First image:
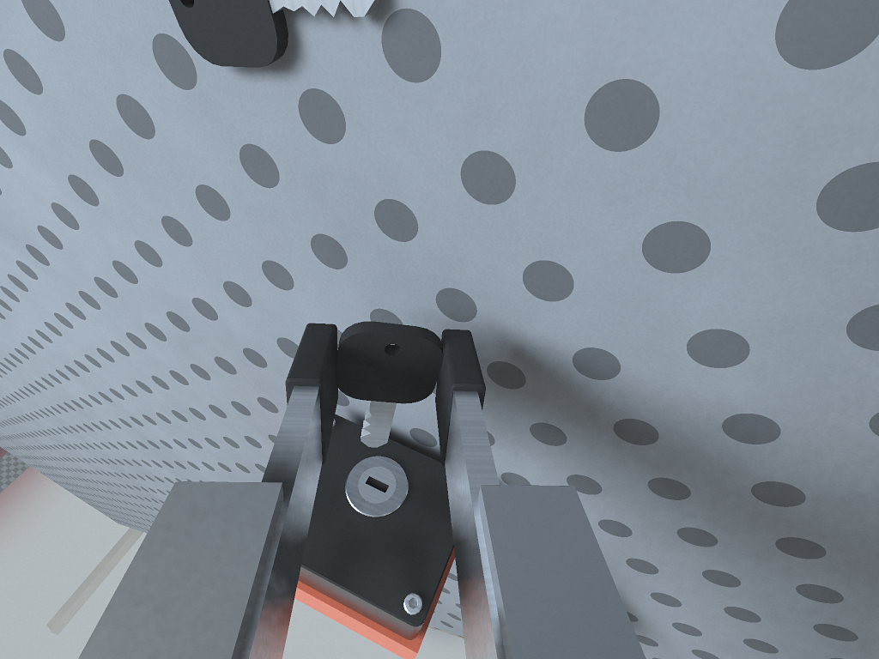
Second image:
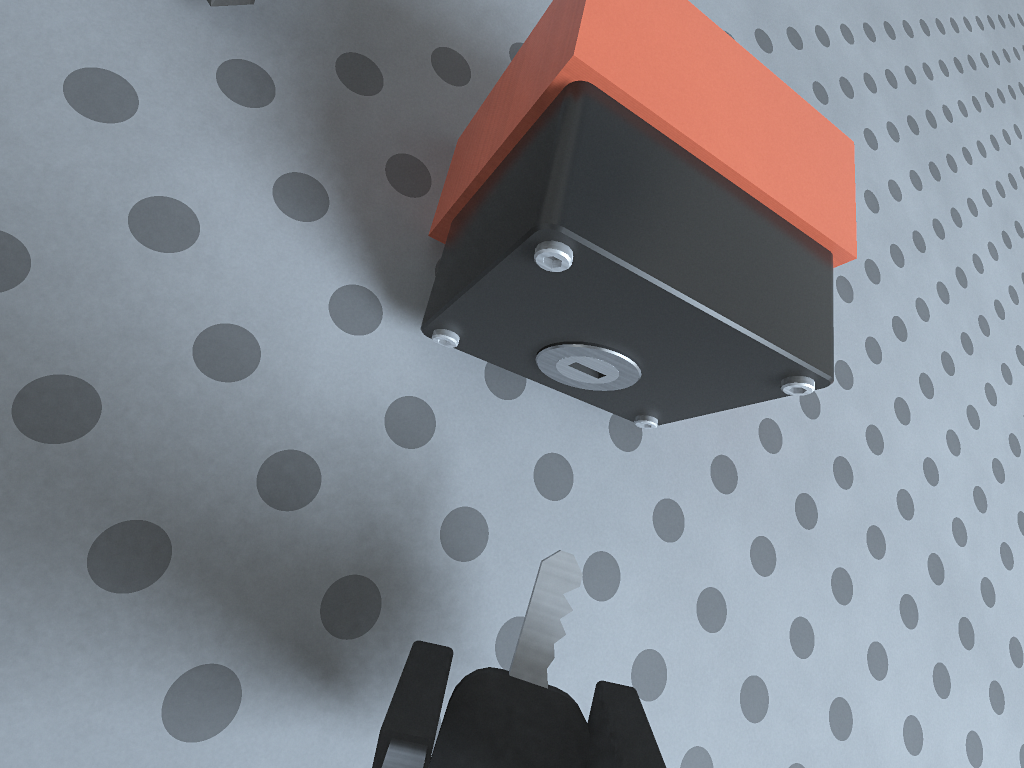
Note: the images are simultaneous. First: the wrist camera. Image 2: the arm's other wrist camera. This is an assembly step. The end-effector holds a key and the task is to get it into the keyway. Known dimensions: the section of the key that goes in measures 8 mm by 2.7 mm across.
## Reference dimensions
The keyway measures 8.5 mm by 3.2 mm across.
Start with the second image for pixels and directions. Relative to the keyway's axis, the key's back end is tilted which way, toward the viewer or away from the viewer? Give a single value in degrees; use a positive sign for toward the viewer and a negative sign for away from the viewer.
-5
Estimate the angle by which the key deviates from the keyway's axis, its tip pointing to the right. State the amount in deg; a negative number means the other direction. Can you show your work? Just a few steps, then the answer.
Tip at [566, 552]
30 mm back along its center line: [519, 720]
If it were straight, that would be at [537, 730]
The difference has a component of 20.1 px to the left
At about 5.79 px/mm, that's 20.1 / 5.79 = 3.5 mm
Its back end leans asin(3.5 / 30) = 7° that way, so its tip points to the right
=> 7
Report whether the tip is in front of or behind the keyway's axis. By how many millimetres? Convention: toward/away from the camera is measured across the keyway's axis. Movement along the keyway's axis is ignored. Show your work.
The second image: tip at [566, 552], keyway at [587, 370]
The first image: tip at [373, 443], keyway at [377, 484]
Let g be the gap along the axis, d the offset away from the second image's camera, and s the offset to the right in the second image
s ≈ 1.8 mm
In the second image it looks 34.9 mm out along the axis: 0.92 g + 0.4 d = 34.9
In the first image it looks 12.0 mm out along the axis: 0.37 g + 0.92 d - 0.1 s = 12.0
Solving: g = 39.0 mm, d = -2.4 mm
=> 2.4 mm in front
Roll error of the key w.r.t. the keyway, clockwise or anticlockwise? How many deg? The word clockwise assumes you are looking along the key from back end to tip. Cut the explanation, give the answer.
25° anticlockwise
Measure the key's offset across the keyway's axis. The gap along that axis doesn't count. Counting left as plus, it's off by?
-1.8 mm
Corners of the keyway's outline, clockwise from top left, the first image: [369, 476], [389, 485], [385, 493], [365, 483]
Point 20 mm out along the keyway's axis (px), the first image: [377, 461]
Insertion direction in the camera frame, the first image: [-0.11, 0.64, 0.76]
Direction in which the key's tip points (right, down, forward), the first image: [-0.20, 0.71, 0.67]
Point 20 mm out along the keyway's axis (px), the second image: [572, 457]
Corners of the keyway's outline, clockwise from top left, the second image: [567, 365], [576, 361], [606, 375], [597, 378]
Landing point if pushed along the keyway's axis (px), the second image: [596, 366]
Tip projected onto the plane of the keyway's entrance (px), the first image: [373, 492]
